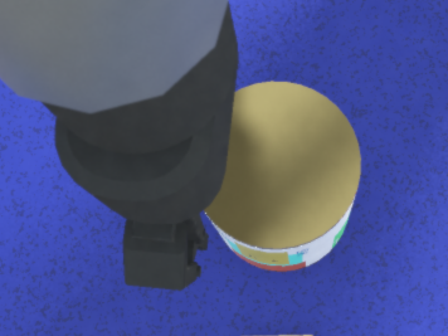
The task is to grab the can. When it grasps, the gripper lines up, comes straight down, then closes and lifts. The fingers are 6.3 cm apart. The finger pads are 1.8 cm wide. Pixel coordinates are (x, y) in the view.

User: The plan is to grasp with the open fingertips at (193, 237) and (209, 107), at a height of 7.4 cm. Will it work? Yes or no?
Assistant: No
